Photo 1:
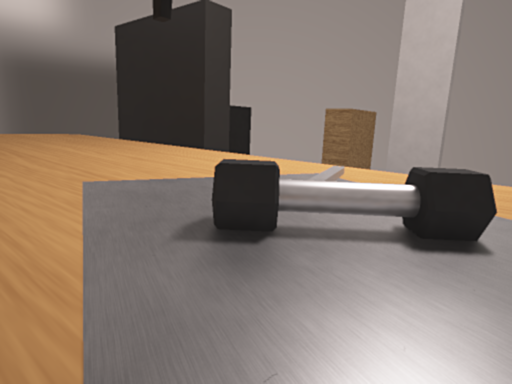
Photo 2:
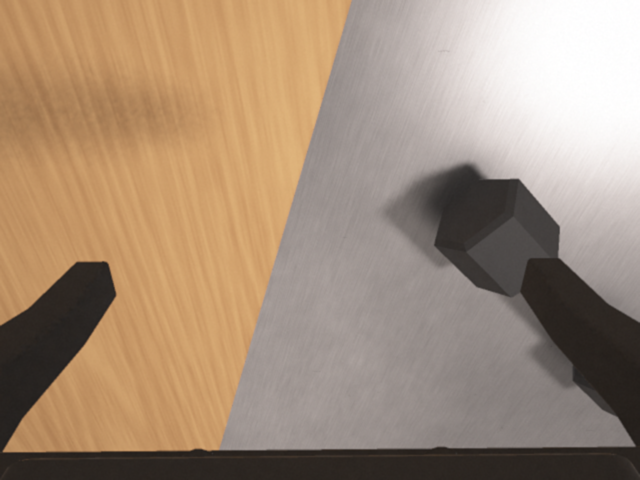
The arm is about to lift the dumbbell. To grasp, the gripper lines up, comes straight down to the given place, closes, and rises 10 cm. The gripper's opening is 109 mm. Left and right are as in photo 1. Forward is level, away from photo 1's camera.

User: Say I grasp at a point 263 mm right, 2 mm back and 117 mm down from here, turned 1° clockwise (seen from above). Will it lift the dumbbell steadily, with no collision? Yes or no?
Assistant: No
